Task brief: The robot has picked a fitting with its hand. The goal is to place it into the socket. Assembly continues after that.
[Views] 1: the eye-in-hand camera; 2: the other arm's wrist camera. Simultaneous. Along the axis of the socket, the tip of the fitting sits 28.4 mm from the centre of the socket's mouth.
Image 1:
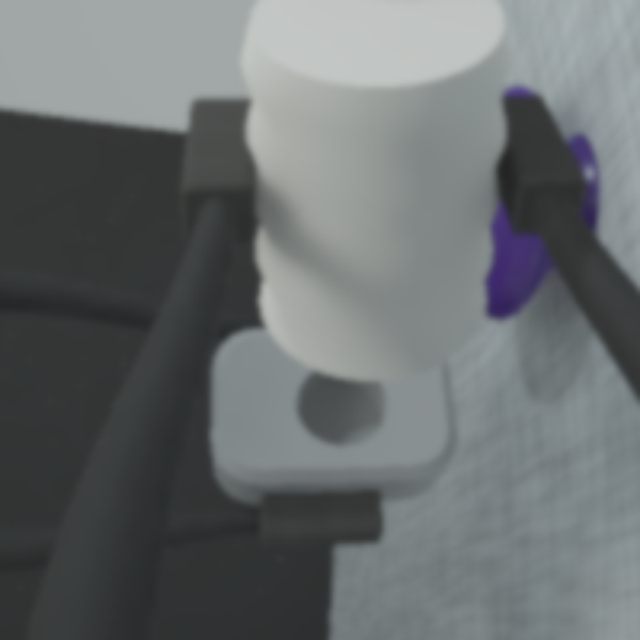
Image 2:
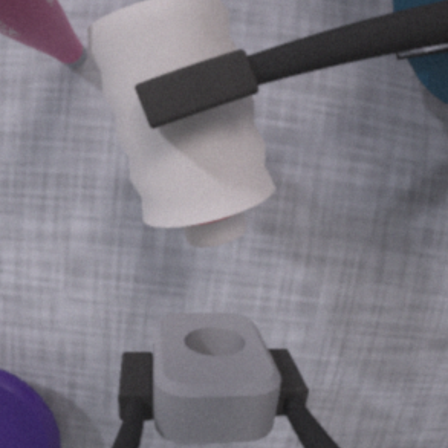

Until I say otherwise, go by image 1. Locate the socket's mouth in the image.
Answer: (342, 403)

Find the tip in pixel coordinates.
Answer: (372, 335)

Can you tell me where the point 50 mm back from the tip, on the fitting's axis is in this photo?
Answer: (377, 61)

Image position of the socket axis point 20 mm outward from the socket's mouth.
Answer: (351, 359)

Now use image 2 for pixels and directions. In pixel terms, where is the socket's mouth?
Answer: (214, 340)

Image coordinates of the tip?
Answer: (217, 234)

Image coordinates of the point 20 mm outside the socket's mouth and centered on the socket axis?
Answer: (218, 269)

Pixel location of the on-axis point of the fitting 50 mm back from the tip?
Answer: (160, 36)

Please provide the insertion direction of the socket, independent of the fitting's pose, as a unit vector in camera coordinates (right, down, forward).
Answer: [0.01, 0.93, 0.35]

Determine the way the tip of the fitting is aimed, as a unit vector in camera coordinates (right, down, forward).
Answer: [0.29, 0.87, 0.39]

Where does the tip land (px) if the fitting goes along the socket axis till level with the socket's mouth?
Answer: (212, 336)

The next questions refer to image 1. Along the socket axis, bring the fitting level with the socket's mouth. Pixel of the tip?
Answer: (356, 402)

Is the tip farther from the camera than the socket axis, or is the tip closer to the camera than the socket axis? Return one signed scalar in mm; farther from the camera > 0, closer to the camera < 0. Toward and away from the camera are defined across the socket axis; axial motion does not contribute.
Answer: 1

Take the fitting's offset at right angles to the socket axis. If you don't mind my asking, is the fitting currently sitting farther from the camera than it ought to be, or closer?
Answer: farther

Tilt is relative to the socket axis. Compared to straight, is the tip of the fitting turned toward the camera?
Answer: Yes

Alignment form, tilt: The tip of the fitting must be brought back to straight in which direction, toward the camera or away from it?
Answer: The tip must be brought back 15° away from the camera.
